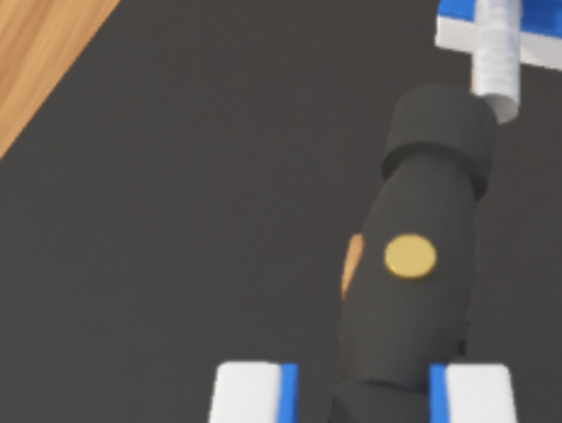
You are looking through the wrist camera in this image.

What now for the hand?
Tilt the held piece's rear end 6° right and 3° to the far side, pivoting on its leading end. Shift the held piece 7 mm right and 2 mm to the near side. Then slide it straight on.

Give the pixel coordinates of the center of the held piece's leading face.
(446, 118)

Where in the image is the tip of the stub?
(494, 108)

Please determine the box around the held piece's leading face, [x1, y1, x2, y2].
[396, 82, 498, 151]

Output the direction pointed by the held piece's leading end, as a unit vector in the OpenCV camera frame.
[0.20, -0.69, 0.69]

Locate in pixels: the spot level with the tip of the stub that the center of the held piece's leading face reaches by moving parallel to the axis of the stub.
(447, 112)
